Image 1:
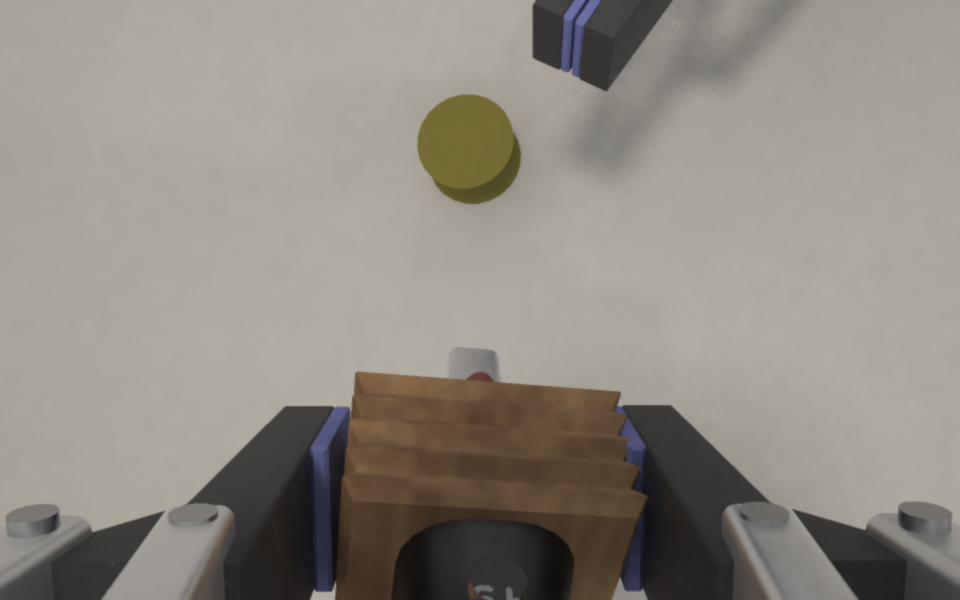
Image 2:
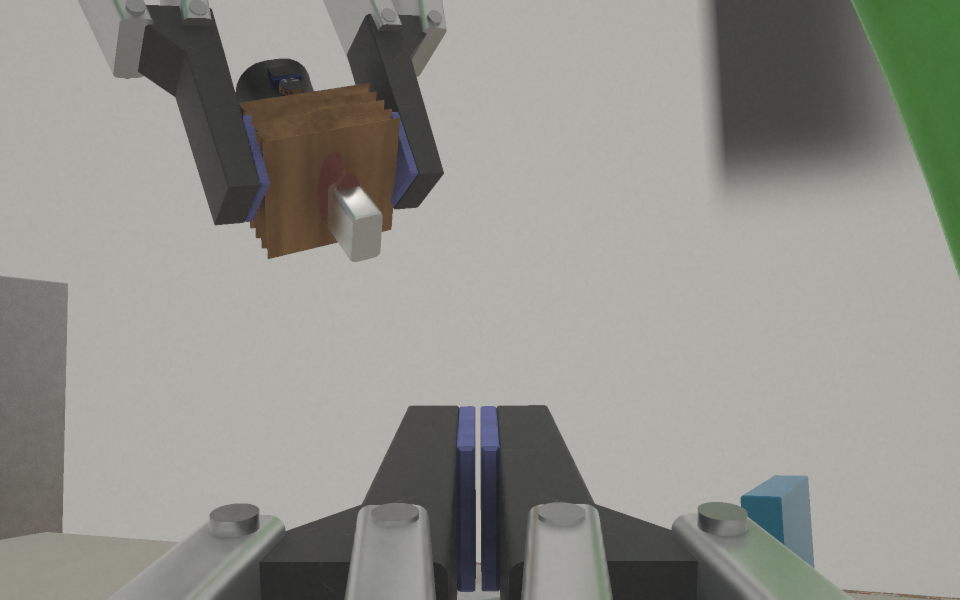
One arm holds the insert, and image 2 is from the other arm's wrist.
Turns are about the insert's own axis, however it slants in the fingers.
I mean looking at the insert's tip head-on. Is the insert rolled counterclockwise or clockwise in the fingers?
counterclockwise
